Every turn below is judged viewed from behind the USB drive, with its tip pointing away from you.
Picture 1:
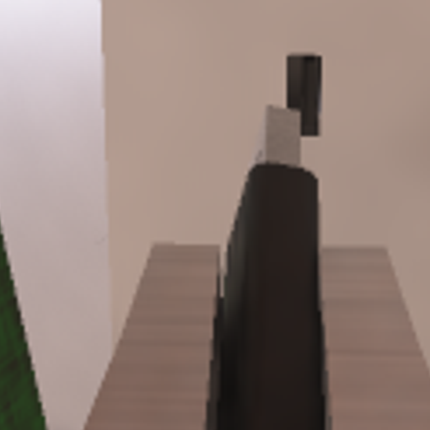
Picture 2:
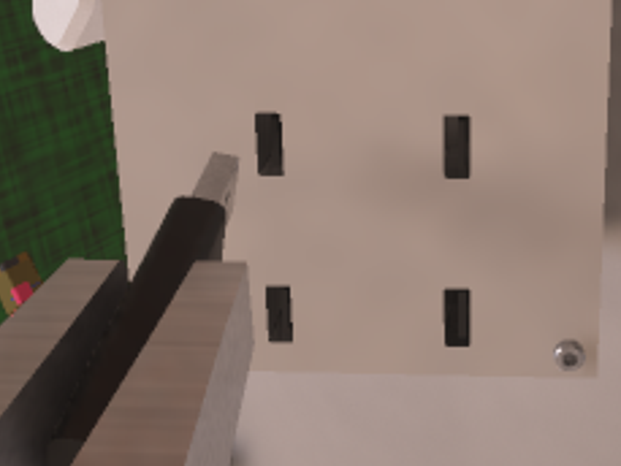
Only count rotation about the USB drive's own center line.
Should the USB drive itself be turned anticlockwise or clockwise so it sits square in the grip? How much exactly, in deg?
13° anticlockwise
